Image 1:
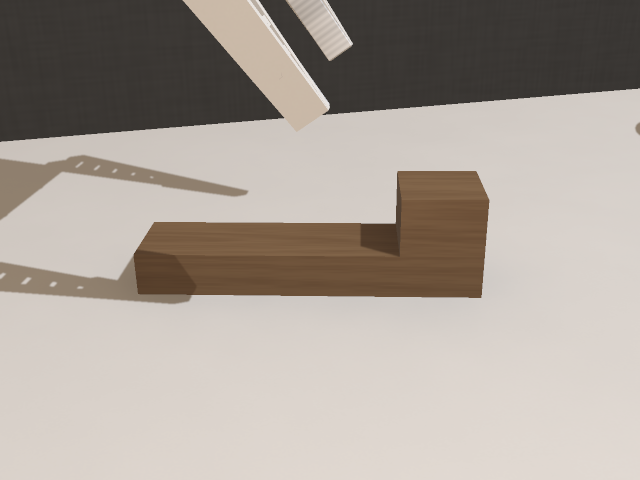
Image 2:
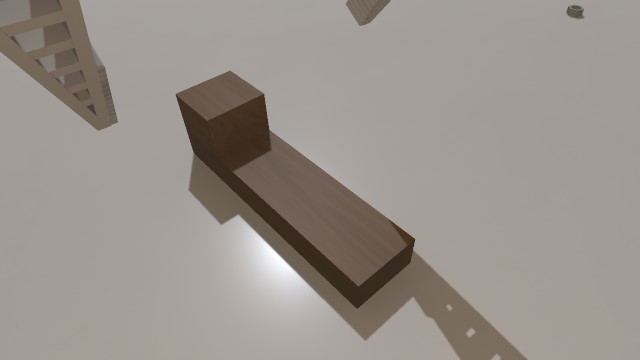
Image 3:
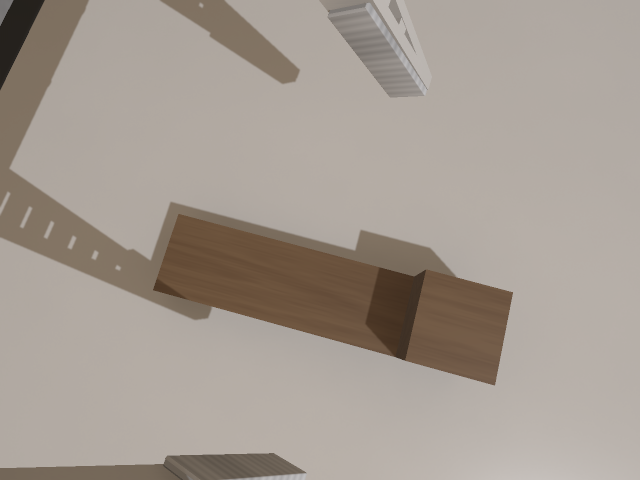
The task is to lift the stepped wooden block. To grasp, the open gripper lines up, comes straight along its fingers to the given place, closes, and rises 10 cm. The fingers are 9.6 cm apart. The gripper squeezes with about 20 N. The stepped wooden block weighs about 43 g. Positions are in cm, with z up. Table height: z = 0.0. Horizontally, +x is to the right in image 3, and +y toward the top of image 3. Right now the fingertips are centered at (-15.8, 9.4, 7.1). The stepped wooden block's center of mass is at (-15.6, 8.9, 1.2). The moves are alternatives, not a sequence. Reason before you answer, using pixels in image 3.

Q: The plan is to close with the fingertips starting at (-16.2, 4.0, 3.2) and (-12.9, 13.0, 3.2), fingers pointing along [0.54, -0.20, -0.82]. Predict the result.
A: Open fingertips: (335, 457) and (430, 178)
Their height above the table: 3.2 cm
Way in: clear.
Between the pads: nothing. They close 0.6 cm short of it.
Answer: The fingers miss it, and close on air.

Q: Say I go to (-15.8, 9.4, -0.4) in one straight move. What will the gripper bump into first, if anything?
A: Path of the gripper's tip: (353, 267) to (341, 291)
Height above the table: 7.1 cm to -0.4 cm
After 7.0 cm, a finger hits the table at (288, 420).
Answer: The table
